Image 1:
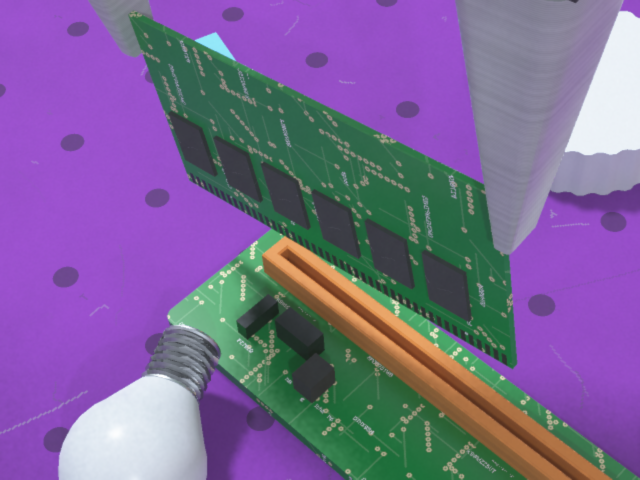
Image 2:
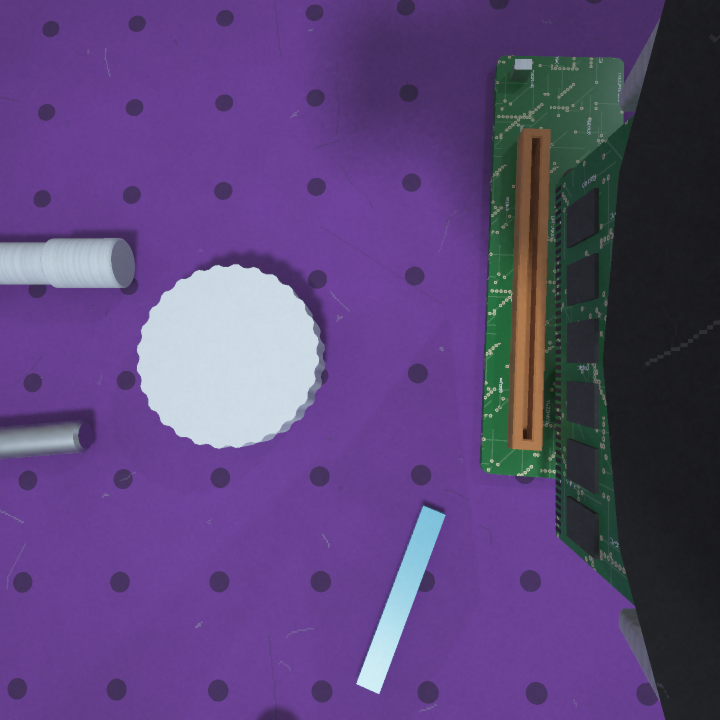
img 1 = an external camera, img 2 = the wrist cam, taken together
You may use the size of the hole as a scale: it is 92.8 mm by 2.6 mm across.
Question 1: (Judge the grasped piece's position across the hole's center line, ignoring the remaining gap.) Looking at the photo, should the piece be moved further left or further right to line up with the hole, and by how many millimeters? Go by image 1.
Further right, 20 mm
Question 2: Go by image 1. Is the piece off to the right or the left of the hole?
It's off to the left.
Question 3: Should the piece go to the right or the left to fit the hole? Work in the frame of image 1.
It should go to the right.
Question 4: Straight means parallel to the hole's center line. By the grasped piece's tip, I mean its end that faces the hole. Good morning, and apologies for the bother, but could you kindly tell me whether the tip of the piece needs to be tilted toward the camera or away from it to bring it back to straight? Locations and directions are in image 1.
Away
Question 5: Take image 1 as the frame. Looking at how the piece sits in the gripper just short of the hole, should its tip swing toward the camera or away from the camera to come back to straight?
Its tip should swing 2° away from the camera.
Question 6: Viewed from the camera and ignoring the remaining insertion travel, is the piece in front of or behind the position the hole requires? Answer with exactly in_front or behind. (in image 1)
behind
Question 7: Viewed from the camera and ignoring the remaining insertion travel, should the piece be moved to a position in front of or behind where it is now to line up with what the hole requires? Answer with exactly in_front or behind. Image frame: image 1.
in_front
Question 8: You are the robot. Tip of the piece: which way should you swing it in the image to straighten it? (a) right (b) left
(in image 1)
b
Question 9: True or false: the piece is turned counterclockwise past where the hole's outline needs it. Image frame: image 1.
True
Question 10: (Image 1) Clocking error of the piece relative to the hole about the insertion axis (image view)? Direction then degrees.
CCW 4 deg
